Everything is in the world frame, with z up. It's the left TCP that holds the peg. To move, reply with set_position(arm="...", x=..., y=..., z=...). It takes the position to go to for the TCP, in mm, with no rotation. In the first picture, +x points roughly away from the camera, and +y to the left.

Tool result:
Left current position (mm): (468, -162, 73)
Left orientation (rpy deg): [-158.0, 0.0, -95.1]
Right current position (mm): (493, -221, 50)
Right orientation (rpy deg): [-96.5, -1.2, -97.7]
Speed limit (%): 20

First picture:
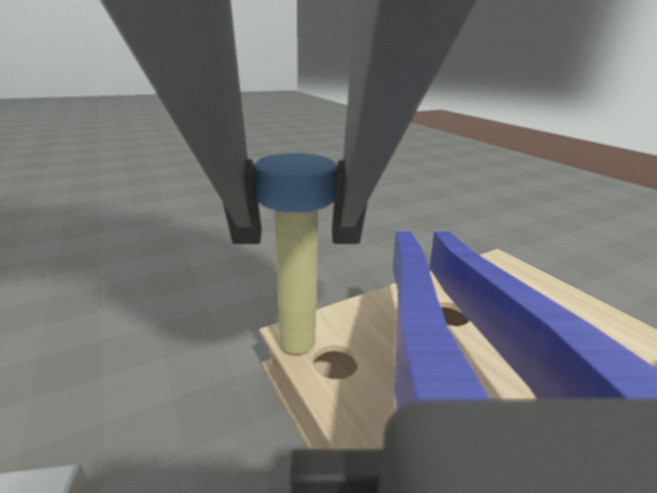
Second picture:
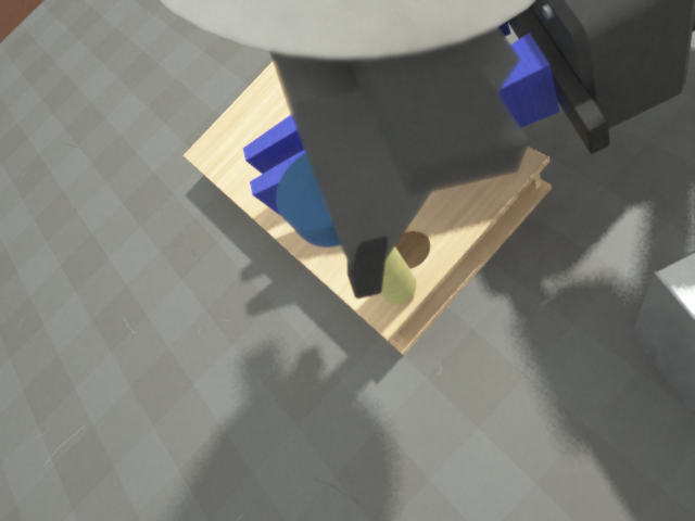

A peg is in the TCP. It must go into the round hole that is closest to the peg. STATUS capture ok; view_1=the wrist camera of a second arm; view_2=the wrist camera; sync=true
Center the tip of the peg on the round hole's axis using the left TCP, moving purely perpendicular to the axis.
set_position(arm="left", x=458, y=-176, z=73)

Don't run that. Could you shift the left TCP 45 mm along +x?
set_position(arm="left", x=513, y=-162, z=73)

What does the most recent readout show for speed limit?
20%
